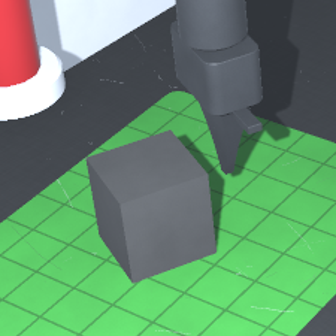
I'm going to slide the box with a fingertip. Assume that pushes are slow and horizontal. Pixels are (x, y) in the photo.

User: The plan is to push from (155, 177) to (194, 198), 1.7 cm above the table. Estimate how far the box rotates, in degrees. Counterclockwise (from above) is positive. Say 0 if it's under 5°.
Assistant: -40
